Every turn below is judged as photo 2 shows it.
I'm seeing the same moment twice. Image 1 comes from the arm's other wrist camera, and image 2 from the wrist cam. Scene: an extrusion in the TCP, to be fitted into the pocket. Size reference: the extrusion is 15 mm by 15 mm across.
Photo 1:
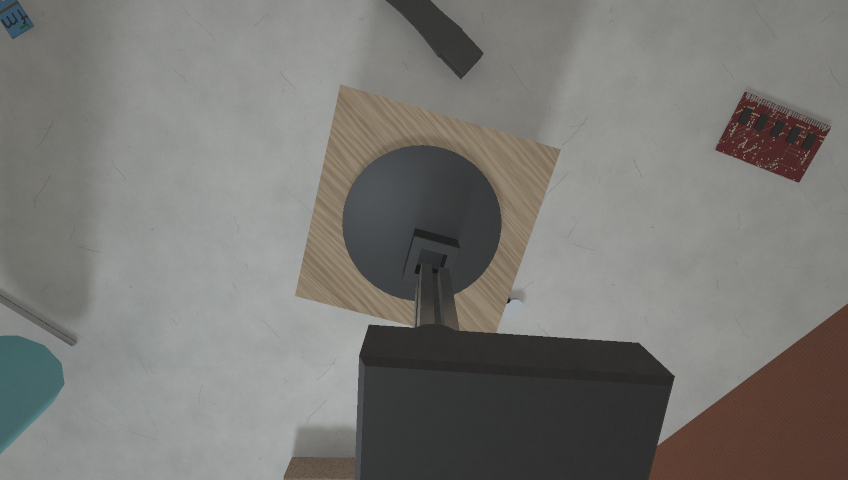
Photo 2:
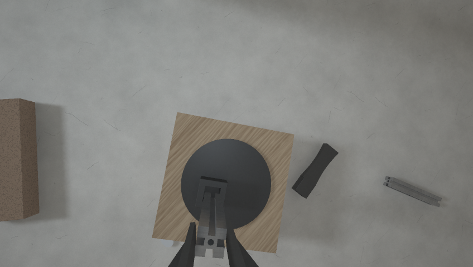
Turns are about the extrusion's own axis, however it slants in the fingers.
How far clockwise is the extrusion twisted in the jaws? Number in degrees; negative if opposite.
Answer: 9

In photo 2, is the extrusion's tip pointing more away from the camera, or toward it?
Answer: away

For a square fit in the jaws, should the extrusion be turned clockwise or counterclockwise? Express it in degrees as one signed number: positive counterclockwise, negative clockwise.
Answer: 9
